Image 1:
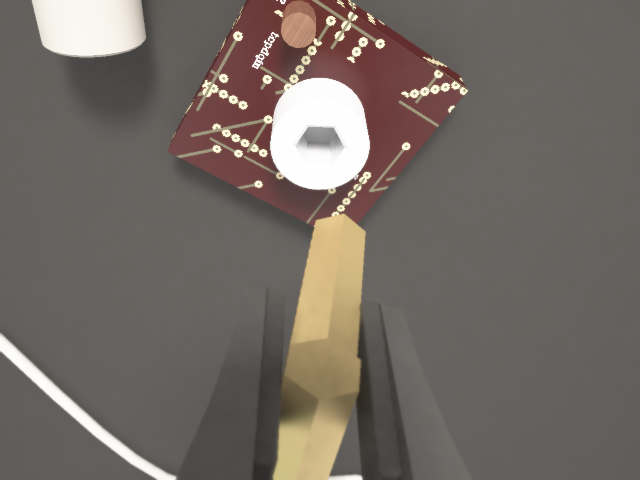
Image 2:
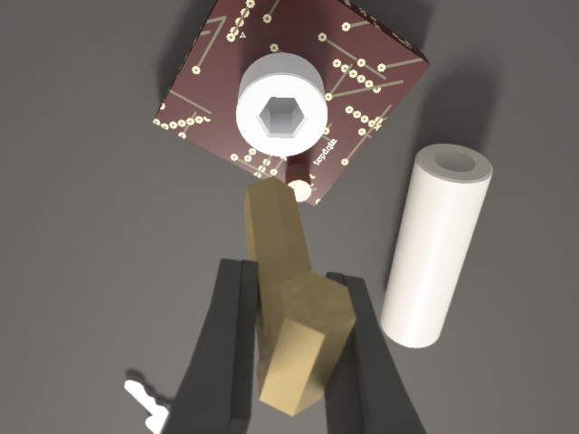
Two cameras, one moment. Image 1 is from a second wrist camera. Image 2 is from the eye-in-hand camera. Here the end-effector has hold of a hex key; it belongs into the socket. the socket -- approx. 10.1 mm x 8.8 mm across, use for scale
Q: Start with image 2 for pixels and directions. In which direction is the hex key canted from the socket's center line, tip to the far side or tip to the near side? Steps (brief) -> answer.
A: If it were straight, the hex key would be seen about 35° from end-on
It's seen about 39° from end-on
Its rear end leans 39 - 35 = 4° to the far side, so its tip points to the near side
Final answer: near side

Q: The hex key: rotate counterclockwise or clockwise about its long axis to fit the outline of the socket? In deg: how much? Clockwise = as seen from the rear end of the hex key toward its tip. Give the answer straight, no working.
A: 21 degrees clockwise

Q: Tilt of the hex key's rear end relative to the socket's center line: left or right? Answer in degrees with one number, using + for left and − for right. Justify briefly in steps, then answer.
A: Tip at [268, 195]
30 mm back along its center line: [291, 337]
If it were straight, that would be at [264, 328]
The difference has a component of 27.0 px right
At about 7.71 px/mm, that's 27.0 / 7.71 = 3.5 mm
Its rear end leans asin(3.5 / 30) = 7° that way, so its tip points left
Final answer: -7

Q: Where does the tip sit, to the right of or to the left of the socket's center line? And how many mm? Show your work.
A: Tip at [268, 195], socket at [281, 117]
Gap along the axis ≈ 29.9 mm
Pushed straight in, it lands at [270, 118]
Its miss has a component of 11.2 px left
Scale that way ≈ 4.57 px/mm
Offset = 11.2 / 4.57 = 2.5 mm
Final answer: 2.5 mm left
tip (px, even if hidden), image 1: [337, 236]
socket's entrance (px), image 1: [320, 148]
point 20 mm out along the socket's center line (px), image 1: [321, 202]
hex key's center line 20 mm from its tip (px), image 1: [326, 316]
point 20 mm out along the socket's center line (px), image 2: [282, 164]
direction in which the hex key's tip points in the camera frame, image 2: [-0.13, -0.65, 0.75]
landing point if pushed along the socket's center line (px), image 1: [332, 147]
